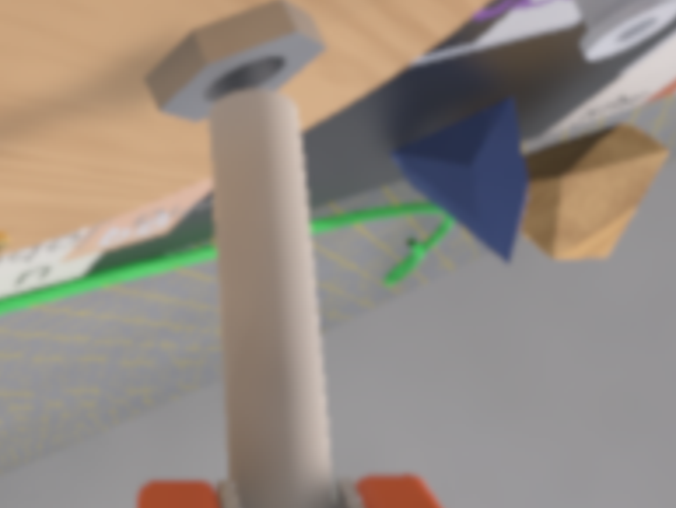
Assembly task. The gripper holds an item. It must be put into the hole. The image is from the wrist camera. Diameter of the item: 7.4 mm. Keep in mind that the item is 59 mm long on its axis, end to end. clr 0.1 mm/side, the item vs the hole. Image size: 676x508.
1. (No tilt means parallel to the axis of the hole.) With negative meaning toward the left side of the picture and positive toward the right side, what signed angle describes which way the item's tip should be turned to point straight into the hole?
-17°

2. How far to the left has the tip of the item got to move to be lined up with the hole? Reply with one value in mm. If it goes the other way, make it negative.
-1

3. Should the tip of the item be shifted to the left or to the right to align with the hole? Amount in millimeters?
1 mm right

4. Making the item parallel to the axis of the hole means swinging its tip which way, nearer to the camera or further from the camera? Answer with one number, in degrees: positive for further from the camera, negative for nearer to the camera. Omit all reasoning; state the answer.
-19

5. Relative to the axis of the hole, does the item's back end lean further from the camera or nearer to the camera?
Nearer

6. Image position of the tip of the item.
(252, 114)

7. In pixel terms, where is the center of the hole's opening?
(244, 79)

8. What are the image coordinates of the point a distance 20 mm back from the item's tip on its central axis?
(270, 339)

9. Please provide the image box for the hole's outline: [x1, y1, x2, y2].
[202, 55, 286, 101]

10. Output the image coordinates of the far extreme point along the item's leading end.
(259, 137)

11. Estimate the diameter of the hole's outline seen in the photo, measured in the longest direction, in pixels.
91

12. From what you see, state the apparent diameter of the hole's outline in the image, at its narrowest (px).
27

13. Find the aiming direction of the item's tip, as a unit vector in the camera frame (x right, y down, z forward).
[-0.01, -0.86, 0.51]

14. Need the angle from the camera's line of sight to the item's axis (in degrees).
57

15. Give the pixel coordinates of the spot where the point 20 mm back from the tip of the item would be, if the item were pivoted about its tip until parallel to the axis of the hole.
(353, 337)

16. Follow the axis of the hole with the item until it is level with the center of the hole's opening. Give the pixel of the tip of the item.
(237, 82)
